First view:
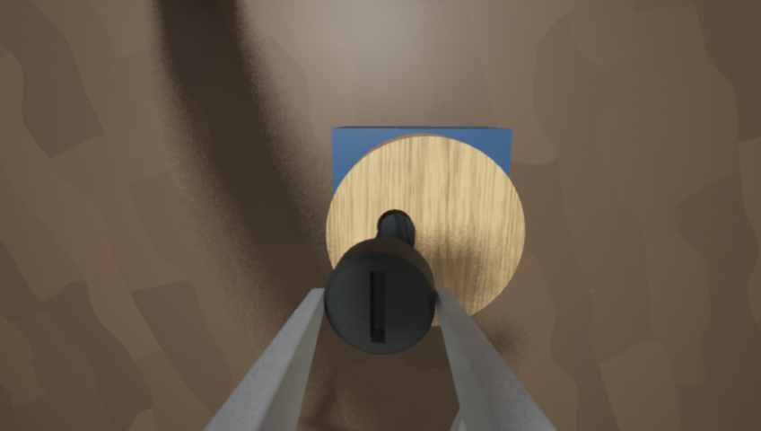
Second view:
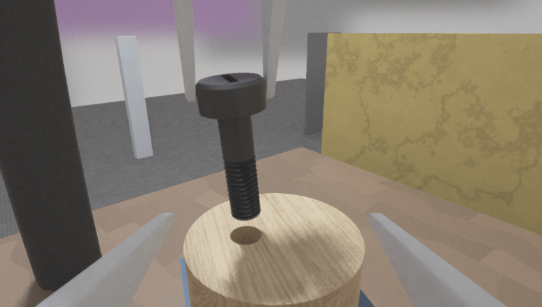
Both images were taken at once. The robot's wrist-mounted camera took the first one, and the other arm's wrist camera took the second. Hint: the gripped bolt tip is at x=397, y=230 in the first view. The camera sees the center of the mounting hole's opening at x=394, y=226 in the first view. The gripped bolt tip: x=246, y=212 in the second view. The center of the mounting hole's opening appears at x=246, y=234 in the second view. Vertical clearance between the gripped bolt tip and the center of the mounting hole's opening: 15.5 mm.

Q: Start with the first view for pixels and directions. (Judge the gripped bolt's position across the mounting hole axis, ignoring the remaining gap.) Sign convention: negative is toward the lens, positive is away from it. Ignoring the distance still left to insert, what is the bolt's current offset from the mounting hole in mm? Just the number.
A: -2
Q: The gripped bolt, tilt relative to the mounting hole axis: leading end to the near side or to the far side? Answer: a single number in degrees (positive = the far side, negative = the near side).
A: -1.0
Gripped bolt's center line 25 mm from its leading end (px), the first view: x=393, y=246
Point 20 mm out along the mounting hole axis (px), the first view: x=395, y=236
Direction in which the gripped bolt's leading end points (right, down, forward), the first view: [0.12, -0.26, 0.96]
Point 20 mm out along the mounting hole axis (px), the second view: x=245, y=208
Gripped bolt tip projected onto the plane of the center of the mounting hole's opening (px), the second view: x=246, y=232
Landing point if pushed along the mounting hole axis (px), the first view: x=397, y=223
